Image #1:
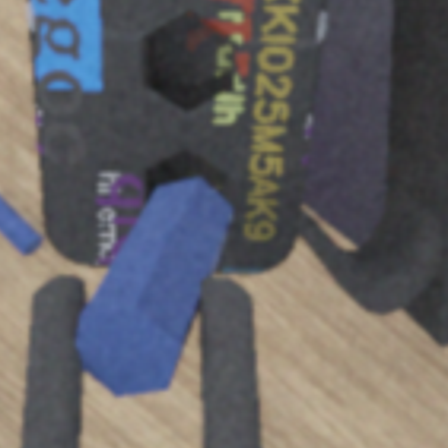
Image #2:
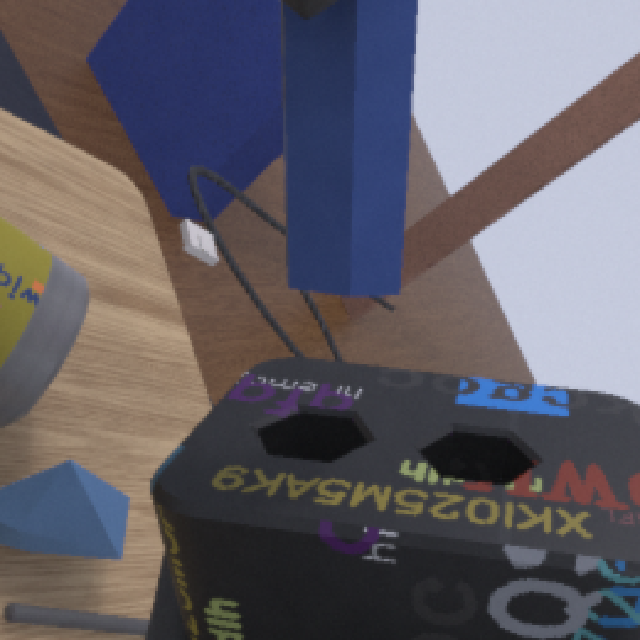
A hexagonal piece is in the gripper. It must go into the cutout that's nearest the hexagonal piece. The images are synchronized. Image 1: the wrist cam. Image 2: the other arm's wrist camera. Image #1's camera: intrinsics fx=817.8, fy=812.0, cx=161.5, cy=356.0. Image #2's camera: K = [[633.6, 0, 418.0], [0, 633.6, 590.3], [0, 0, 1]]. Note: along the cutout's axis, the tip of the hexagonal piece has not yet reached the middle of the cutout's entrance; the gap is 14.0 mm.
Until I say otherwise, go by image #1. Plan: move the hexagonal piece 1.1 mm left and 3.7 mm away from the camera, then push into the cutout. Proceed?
No. Swing the hexagonal piece's rear end 9° right, pivoting on its tip. Turn it 10° counterclockwise, as seen from its rear end. Then make that move, and guide it straight in.

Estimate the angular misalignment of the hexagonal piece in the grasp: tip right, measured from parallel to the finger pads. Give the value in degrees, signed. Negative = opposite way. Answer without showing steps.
14
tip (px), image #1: (190, 217)
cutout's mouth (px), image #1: (184, 195)
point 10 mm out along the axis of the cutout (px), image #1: (180, 230)
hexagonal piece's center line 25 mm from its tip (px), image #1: (133, 337)
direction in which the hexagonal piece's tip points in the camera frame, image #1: [0.23, -0.56, 0.80]
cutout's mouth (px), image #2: (312, 431)
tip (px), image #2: (342, 287)
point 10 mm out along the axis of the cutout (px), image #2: (306, 327)
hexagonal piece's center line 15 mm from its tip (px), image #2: (346, 51)
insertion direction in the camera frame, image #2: [-0.06, 0.75, 0.66]
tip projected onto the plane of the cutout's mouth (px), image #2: (345, 442)
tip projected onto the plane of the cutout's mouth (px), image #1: (195, 169)
